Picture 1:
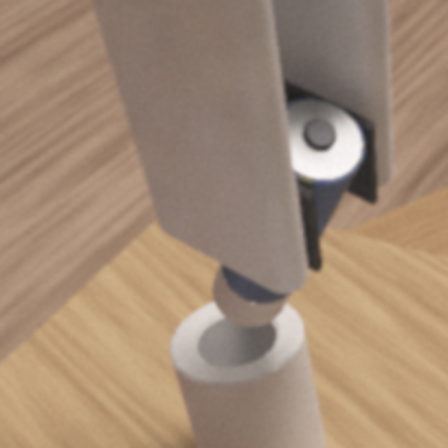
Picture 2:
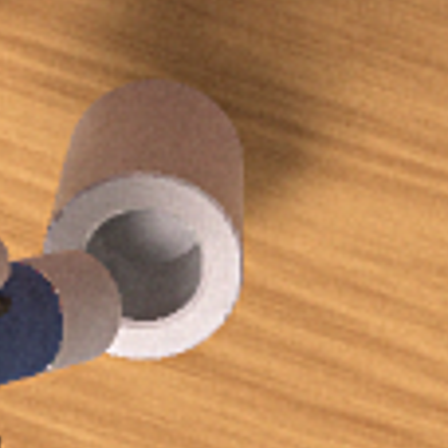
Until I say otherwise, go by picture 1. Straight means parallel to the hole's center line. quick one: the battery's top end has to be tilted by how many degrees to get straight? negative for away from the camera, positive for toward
-32°

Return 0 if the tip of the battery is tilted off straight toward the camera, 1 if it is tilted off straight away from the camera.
1

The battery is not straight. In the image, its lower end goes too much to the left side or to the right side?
left

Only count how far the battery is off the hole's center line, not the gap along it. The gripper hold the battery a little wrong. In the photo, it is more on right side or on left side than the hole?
Right side

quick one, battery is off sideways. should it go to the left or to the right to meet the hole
to the left

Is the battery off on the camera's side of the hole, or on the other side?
the camera's side

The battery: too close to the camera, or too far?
Too close

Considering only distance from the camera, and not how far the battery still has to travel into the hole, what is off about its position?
It is too close to the camera
